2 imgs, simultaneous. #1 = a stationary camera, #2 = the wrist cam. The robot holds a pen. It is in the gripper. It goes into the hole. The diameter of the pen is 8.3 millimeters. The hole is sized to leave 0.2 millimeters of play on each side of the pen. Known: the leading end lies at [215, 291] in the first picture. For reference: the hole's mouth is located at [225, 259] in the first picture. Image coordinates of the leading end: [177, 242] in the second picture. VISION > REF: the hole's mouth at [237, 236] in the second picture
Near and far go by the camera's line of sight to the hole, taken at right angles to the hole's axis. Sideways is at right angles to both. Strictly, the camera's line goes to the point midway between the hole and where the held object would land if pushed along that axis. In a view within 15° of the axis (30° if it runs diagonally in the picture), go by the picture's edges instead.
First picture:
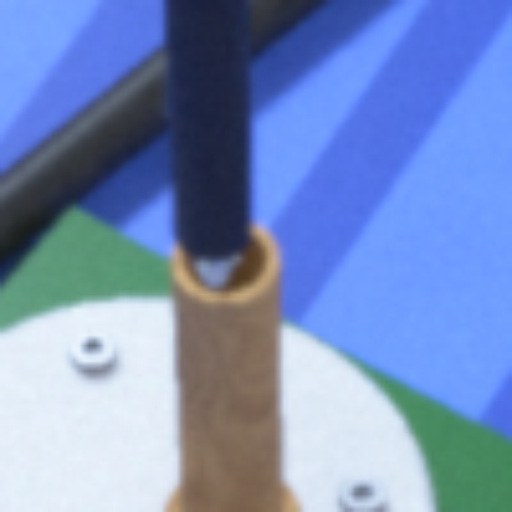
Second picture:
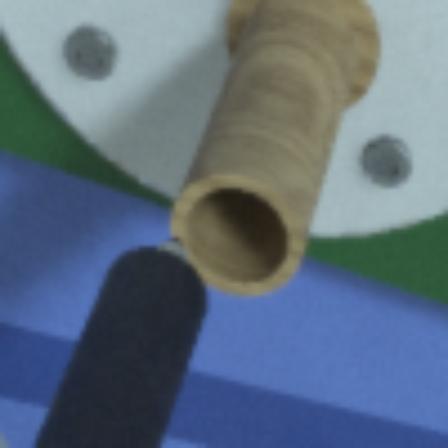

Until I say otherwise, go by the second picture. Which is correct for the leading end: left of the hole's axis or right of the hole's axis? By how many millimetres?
Left, 4.4 mm
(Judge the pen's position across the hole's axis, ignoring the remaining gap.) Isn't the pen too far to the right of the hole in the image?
No
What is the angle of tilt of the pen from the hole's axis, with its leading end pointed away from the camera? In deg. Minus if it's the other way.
0
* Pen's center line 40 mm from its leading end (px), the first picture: [207, 39]
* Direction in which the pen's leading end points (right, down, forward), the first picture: [0.01, 0.62, 0.78]
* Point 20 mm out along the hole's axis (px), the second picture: [201, 342]
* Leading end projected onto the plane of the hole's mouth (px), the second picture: [179, 237]
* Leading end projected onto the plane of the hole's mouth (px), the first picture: [215, 297]
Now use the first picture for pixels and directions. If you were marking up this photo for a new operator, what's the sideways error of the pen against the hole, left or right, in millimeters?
Left, 1.1 mm
